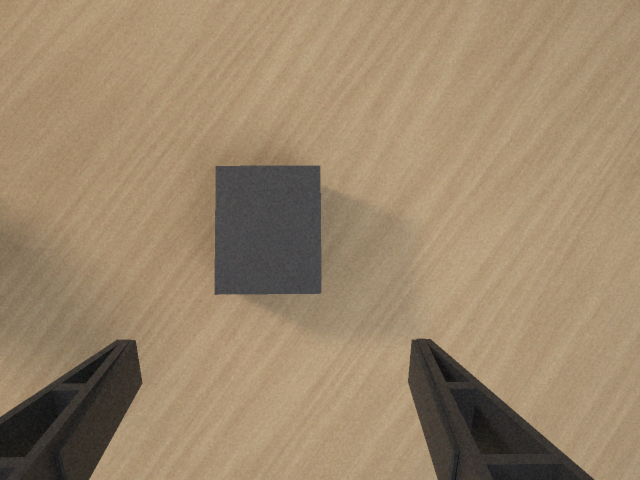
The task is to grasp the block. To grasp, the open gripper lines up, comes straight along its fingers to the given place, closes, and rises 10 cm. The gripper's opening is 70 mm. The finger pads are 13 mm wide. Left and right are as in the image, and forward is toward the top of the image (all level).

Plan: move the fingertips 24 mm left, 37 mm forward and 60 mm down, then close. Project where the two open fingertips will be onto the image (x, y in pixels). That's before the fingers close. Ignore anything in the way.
(140, 238) and (317, 239)

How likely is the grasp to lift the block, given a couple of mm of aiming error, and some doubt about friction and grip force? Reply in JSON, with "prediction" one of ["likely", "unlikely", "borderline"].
{"prediction": "borderline"}

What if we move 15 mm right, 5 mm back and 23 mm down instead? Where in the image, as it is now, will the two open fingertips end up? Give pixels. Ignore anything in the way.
(217, 362) and (443, 362)

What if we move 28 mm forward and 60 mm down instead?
(200, 261) and (376, 261)

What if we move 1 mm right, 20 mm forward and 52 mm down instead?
(198, 281) and (382, 281)

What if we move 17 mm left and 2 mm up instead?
(67, 363) and (343, 362)

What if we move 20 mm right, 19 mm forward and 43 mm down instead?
(242, 286) and (438, 285)

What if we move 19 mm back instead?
(137, 436) and (410, 434)
